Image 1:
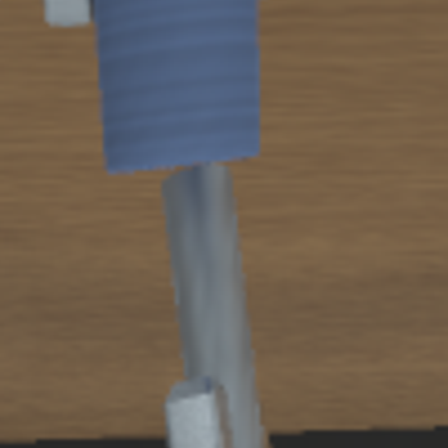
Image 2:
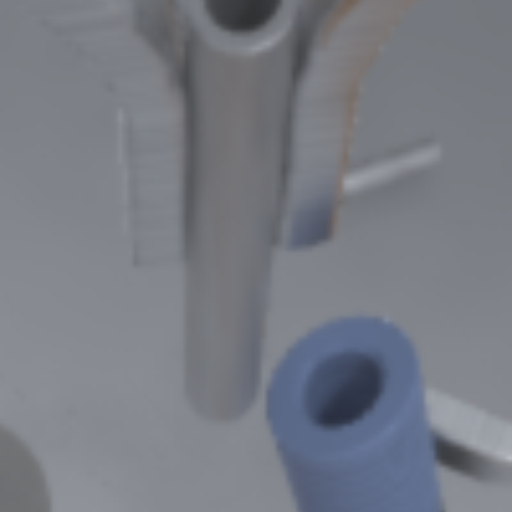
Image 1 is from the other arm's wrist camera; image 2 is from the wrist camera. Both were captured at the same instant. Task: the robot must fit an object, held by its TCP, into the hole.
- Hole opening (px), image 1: (182, 165)
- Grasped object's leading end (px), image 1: (195, 178)
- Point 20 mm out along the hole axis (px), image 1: (190, 381)
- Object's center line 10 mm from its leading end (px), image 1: (207, 277)
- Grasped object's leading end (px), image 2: (222, 385)
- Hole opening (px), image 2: (340, 385)
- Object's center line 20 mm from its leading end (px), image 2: (229, 252)
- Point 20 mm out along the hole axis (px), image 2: (299, 218)
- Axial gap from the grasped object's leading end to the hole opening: 1 mm
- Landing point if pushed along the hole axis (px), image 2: (225, 394)
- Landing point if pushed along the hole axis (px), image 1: (195, 164)
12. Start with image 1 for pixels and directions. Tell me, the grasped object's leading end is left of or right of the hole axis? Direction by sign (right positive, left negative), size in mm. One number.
1
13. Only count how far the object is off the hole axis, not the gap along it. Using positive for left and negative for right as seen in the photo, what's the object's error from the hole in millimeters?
-1 mm
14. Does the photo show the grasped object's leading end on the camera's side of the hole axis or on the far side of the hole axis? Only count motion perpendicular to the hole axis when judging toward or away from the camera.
Far side
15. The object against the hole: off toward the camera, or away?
away
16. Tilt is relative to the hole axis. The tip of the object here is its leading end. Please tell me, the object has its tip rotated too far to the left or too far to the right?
Too far to the left.
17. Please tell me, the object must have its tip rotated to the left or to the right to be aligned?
To the right.
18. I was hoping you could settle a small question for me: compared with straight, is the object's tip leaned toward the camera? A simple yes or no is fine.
No
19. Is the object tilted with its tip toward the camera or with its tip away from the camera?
It's tilted 18° with its tip away from the camera.
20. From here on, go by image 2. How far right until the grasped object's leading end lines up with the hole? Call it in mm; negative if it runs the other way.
11
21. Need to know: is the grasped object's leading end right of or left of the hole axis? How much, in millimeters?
11 mm left
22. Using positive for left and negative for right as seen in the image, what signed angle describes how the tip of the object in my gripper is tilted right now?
13°
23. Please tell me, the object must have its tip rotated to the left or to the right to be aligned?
To the right.
